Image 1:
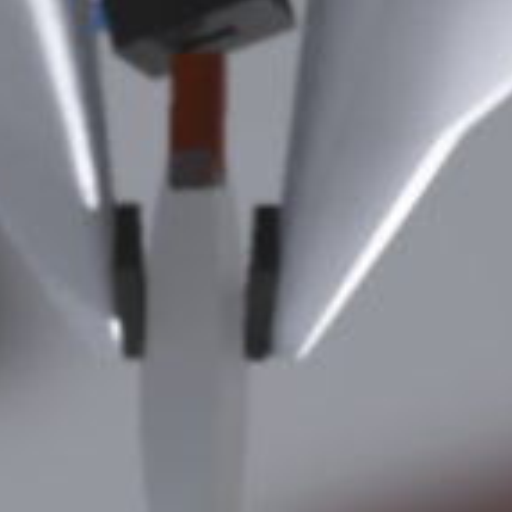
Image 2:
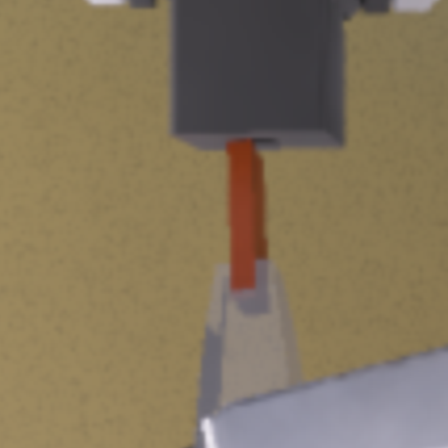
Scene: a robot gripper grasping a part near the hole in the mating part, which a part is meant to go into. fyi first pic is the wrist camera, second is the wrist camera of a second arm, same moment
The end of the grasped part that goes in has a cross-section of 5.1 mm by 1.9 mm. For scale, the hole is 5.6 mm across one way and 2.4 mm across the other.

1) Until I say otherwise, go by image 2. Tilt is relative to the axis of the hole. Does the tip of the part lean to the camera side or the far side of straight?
It leans to the far side, by 15°.

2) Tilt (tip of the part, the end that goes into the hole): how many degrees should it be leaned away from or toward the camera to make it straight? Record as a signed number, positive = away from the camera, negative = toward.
-15°

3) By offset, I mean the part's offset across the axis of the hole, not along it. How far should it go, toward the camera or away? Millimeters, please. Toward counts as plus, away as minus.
-1.3 mm

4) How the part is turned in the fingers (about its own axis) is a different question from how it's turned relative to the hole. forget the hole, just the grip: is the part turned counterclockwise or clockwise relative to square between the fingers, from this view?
counterclockwise

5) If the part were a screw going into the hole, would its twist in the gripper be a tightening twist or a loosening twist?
It would be a loosening twist of 22 degrees.

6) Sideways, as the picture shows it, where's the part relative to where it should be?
Too far left

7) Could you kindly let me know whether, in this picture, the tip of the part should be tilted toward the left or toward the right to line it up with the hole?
The tip should be tilted toward the right.

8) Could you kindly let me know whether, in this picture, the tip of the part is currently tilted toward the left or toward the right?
The tip is tilted toward the left.
